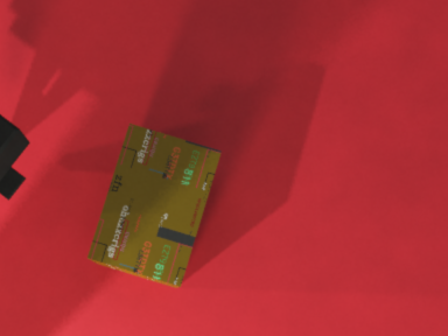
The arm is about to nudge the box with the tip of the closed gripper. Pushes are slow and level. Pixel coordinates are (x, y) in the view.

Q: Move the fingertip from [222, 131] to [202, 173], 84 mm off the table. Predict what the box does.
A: It slides, and turns clockwise by about 10° (seen from above).
